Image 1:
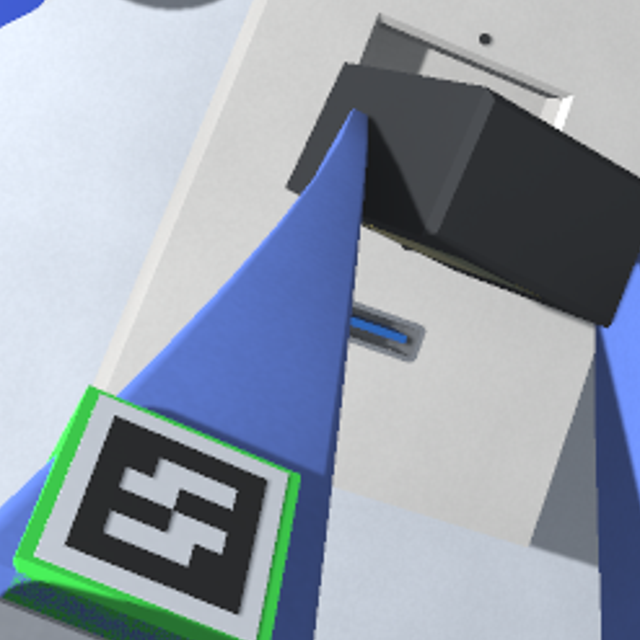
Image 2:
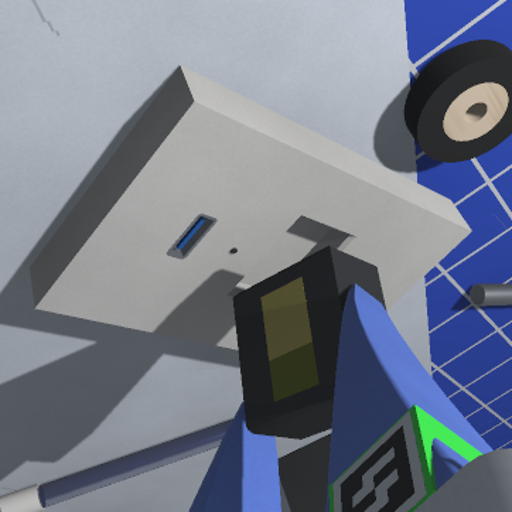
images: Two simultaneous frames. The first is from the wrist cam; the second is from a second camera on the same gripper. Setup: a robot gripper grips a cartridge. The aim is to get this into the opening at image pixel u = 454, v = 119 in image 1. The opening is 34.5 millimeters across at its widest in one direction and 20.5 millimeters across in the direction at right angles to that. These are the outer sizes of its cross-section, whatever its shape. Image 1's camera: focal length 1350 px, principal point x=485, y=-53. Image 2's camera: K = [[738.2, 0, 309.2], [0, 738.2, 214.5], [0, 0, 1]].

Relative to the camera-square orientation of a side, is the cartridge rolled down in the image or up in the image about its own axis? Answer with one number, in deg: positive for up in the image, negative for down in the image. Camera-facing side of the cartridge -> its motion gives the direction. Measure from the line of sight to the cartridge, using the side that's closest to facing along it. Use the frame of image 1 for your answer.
+9.7
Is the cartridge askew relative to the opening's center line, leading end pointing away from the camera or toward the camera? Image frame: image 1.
toward
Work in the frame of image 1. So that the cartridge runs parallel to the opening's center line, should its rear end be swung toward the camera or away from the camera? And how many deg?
toward, 16.8°
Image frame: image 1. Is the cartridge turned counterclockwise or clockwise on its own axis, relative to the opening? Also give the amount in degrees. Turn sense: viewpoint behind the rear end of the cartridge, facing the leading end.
clockwise, 4.4°
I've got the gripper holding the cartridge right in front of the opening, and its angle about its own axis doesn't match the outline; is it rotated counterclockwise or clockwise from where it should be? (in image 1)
It's rotated 4.4° clockwise from where it should be.
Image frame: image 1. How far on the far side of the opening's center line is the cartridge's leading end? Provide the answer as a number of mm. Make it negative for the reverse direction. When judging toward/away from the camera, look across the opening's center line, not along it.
-13
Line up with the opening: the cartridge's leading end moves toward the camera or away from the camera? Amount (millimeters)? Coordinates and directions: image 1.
away, 13 mm
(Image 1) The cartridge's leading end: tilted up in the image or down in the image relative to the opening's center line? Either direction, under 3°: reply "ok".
ok
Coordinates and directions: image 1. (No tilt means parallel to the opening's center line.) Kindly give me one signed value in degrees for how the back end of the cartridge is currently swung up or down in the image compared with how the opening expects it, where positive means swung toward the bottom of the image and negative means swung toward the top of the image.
+2.4°
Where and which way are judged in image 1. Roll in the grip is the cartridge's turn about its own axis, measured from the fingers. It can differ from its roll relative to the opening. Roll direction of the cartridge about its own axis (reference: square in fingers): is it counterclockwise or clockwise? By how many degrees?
counterclockwise, 0.3°
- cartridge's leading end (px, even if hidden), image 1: x=399, y=169
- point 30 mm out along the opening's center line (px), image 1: x=520, y=126
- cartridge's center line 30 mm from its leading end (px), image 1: x=521, y=204
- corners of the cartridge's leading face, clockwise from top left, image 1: x=343, y=71, x=496, y=157, x=452, y=261, x=290, y=182
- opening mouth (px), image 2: x=289, y=268
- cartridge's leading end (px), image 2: x=303, y=278
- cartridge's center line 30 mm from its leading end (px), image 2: x=321, y=389
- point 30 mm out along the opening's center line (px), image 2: x=325, y=350
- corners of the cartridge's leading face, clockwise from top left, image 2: x=238, y=293, x=328, y=245, x=370, y=263, x=282, y=306
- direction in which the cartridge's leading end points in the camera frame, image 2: [-0.15, -0.86, 0.50]
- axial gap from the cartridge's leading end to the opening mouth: 17 mm
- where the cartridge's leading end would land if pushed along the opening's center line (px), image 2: x=283, y=233
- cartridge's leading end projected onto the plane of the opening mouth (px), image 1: x=370, y=162
